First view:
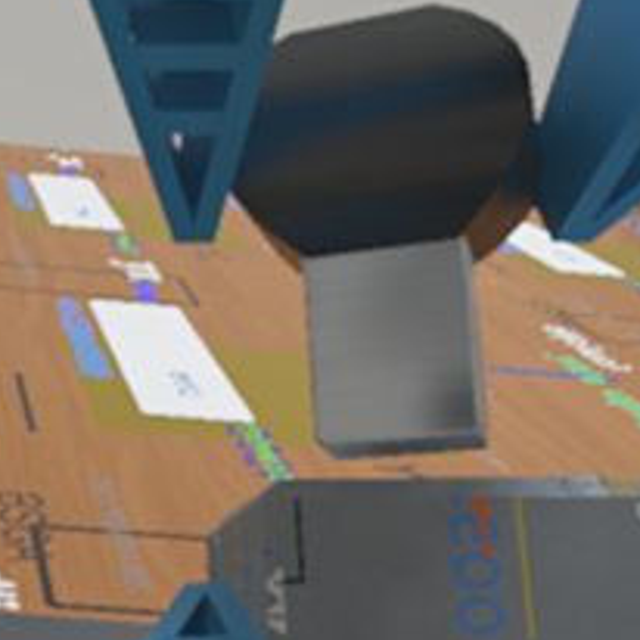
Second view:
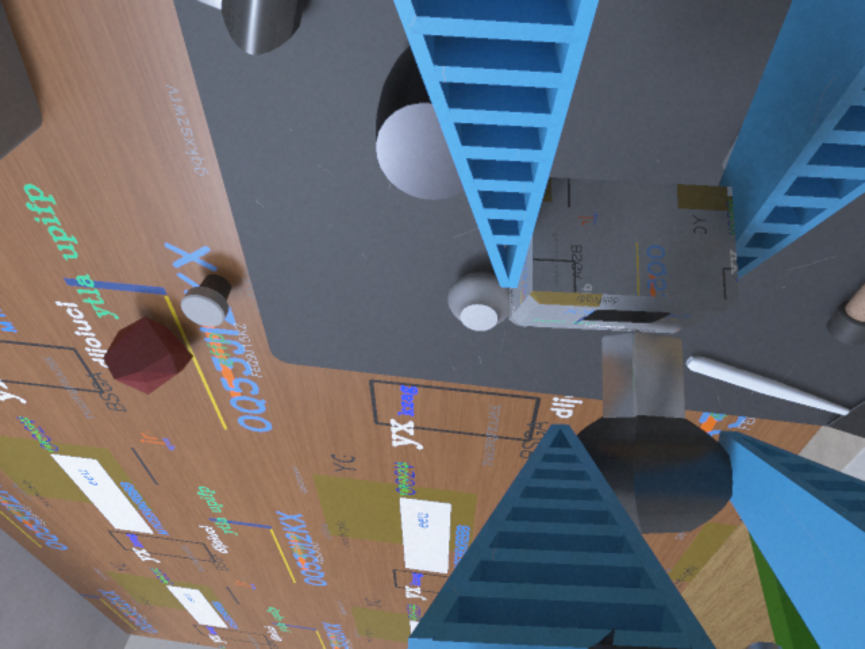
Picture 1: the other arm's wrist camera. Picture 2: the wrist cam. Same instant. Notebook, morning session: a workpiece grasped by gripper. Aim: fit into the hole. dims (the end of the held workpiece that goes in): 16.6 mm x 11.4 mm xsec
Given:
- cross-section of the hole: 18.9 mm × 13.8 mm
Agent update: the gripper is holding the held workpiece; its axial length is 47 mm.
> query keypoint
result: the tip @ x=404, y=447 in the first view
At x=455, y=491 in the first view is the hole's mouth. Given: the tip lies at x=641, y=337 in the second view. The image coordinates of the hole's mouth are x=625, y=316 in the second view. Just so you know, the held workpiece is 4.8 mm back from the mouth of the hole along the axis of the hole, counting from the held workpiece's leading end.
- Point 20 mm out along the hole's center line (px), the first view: x=437, y=304
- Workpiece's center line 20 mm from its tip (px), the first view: x=388, y=265
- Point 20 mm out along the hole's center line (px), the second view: x=627, y=396
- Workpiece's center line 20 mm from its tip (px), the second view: x=643, y=416
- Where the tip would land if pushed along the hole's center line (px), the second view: x=640, y=318
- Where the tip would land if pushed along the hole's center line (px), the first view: x=408, y=493

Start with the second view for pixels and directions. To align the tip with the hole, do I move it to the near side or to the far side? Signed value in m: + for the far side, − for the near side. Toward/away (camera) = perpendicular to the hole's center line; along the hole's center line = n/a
-0.003

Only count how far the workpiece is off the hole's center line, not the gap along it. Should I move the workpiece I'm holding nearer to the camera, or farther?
I should move it nearer.

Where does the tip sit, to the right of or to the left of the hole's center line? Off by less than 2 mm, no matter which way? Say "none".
Right

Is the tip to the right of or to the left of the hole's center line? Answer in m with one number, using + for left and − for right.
-0.004

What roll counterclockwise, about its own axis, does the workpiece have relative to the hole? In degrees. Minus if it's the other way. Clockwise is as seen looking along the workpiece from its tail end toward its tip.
-24

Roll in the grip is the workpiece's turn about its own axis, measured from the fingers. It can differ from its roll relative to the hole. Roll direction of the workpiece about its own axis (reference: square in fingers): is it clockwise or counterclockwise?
Clockwise
